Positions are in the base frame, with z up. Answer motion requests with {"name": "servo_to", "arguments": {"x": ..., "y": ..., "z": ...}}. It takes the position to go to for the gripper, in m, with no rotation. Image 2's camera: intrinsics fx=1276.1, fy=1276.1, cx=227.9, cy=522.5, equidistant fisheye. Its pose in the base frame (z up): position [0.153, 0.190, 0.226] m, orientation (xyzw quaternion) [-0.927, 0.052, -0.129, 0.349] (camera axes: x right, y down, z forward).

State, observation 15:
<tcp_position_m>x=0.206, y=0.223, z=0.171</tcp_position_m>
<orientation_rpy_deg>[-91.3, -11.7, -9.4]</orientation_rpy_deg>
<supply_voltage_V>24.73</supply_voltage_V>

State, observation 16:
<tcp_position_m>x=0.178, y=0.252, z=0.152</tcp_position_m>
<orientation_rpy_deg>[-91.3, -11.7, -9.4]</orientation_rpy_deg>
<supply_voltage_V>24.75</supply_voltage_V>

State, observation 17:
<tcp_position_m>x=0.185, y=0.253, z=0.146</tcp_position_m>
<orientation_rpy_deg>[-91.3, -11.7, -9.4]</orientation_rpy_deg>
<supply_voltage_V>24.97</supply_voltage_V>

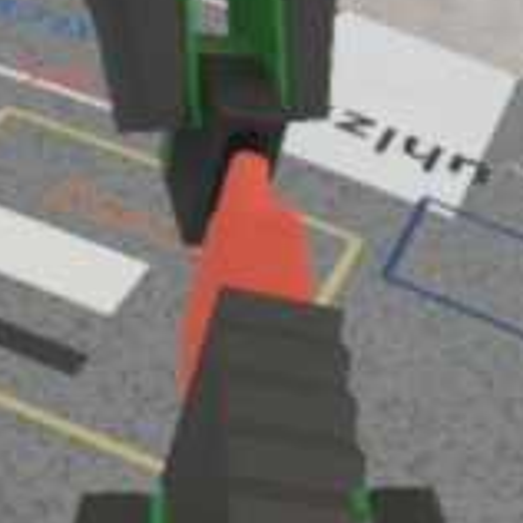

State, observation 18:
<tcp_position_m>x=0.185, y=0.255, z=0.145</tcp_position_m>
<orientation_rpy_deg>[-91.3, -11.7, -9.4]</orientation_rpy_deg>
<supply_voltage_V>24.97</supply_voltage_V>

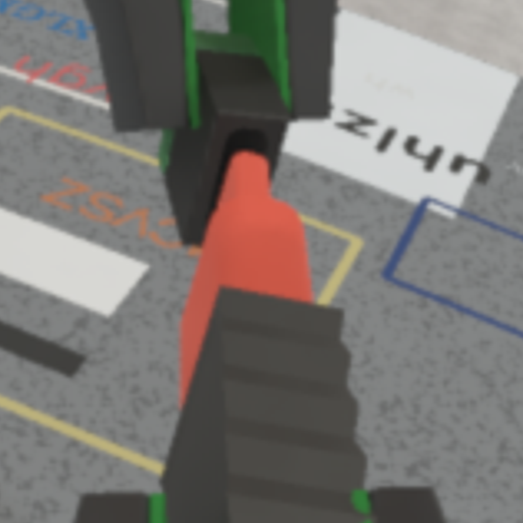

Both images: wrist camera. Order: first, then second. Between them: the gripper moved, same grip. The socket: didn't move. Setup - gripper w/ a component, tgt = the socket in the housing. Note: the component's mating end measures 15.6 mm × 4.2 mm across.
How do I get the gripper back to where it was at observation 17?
{"name": "servo_to", "arguments": {"x": 0.185, "y": 0.253, "z": 0.146}}
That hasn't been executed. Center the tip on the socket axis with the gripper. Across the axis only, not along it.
{"name": "servo_to", "arguments": {"x": 0.188, "y": 0.255, "z": 0.141}}
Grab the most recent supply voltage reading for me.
24.97 V
